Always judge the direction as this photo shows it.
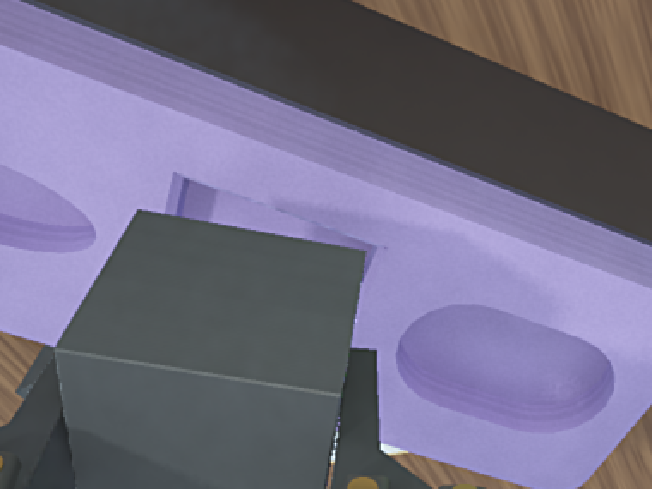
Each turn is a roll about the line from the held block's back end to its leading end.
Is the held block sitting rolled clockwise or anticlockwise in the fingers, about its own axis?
Clockwise
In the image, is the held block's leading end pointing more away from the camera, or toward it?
Away
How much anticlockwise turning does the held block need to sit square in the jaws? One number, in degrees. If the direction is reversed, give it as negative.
6
